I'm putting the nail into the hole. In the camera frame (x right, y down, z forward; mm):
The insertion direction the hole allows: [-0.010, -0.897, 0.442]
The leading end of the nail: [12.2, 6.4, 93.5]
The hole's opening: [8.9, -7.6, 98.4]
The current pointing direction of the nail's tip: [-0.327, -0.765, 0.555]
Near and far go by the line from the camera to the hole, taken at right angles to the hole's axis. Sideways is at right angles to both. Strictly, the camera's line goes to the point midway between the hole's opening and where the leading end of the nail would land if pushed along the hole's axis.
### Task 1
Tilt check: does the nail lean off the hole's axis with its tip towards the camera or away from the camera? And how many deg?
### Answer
7° away

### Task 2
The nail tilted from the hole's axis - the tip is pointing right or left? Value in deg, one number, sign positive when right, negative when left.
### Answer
-20

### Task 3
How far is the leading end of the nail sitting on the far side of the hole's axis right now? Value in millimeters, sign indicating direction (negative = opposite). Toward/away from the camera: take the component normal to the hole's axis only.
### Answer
+2.2

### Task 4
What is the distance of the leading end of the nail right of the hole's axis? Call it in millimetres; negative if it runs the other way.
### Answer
+2.9
